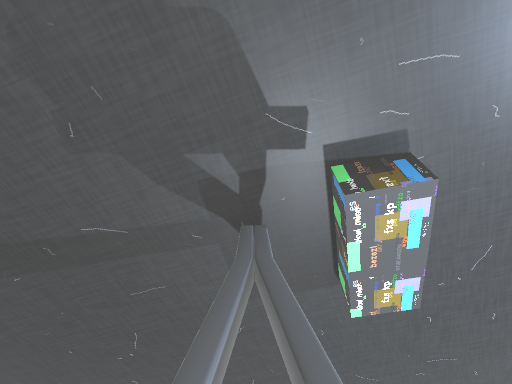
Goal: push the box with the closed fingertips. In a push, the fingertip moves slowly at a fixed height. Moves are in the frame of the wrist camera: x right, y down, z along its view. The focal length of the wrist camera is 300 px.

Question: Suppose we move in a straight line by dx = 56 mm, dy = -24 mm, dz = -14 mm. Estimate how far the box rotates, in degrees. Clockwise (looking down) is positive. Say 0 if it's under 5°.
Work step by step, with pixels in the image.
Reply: The push goes from (253, 237) to (366, 194).
In the image, it goes mostly right.
The center of mass is at (378, 241). Projected to the push's height, it's at (375, 237).
The push's line passes above the center of mass.
Pushing right, above the center of mass, turns it clockwise.
Answer: 26
